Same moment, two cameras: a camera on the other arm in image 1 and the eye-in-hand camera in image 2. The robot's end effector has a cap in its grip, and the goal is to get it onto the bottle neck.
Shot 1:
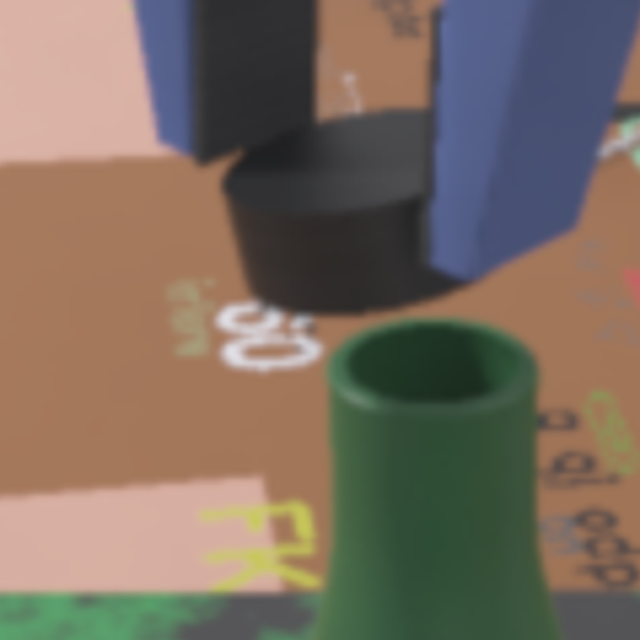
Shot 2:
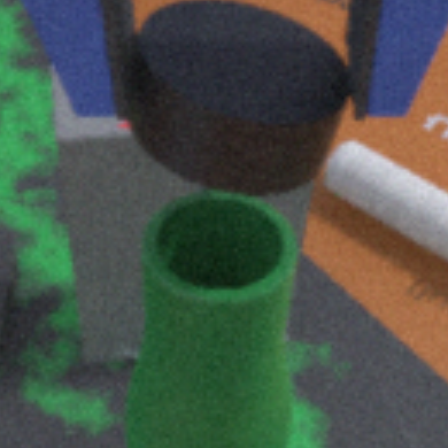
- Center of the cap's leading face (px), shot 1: [382, 260]
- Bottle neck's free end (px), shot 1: [433, 362]
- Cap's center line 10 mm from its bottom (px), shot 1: [363, 171]
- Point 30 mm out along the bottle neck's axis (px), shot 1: [428, 106]
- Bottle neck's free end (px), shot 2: [220, 241]
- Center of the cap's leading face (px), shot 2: [228, 129]
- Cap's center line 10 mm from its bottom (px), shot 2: [245, 66]
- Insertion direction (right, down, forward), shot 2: [-0.06, 0.61, 0.79]
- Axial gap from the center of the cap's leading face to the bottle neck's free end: 15.0 mm
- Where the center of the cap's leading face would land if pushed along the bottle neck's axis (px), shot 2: [223, 207]
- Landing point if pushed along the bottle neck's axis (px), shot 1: [386, 385]

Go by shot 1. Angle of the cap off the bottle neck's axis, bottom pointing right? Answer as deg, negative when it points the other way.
10

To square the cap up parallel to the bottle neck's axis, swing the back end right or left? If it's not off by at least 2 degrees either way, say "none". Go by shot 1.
Right

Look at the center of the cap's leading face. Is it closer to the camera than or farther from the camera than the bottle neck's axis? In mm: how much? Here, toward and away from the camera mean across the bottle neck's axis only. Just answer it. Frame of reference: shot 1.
Closer, 5.2 mm

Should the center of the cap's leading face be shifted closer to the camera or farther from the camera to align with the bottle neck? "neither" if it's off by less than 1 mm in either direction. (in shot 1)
Farther

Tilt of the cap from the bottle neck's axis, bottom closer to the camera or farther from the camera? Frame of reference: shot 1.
Closer

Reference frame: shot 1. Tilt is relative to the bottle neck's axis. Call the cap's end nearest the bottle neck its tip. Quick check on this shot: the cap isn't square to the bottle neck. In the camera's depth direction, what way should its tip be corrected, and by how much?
Away from the camera, 4°
